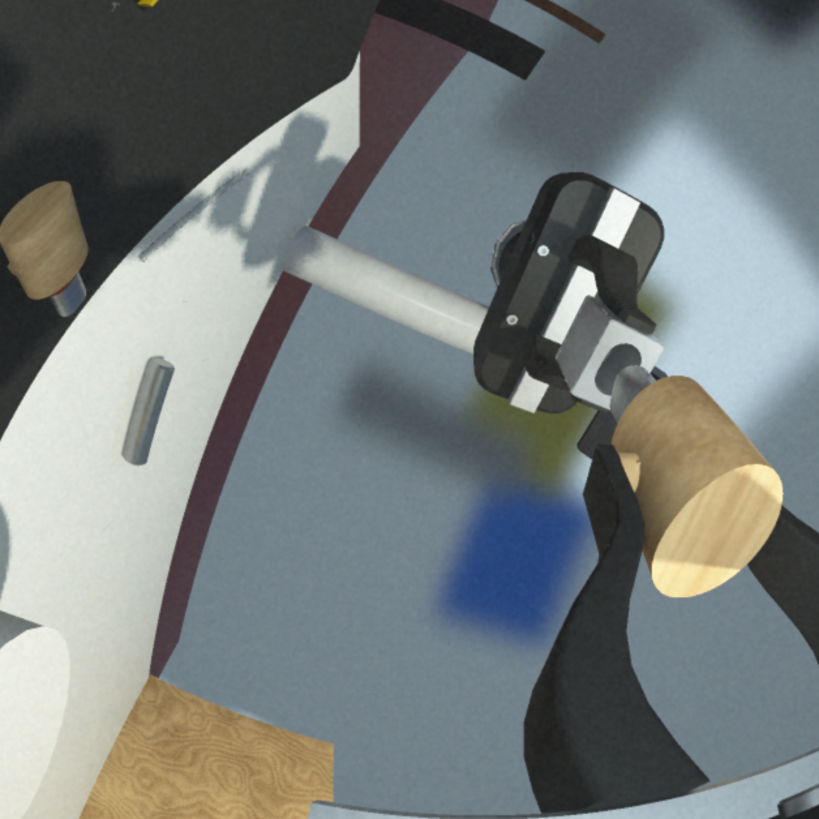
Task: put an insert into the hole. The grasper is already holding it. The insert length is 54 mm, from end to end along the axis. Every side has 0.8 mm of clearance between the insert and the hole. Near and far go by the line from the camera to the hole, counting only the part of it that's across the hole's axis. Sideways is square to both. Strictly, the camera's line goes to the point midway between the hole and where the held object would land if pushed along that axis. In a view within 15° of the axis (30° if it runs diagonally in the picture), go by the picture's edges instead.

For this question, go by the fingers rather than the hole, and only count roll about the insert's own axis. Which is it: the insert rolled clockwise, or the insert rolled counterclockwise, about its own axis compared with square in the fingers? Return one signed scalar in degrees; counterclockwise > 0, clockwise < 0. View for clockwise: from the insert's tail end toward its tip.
0

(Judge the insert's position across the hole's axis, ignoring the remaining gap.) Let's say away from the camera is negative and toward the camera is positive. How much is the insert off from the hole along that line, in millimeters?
+1.9 mm

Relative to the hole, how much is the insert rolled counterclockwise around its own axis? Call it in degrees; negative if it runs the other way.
19

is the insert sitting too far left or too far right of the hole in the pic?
too far left

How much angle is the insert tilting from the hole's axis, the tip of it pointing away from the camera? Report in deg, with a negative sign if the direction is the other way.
0

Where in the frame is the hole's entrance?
(618, 370)

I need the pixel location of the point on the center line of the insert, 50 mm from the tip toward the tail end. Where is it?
(710, 525)

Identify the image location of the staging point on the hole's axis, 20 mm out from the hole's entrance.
(640, 402)

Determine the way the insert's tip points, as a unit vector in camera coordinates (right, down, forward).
[0.03, -0.57, 0.82]

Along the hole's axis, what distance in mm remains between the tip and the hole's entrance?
15.7 mm

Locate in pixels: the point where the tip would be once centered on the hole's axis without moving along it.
(635, 395)

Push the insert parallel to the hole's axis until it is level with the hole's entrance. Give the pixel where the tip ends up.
(612, 367)
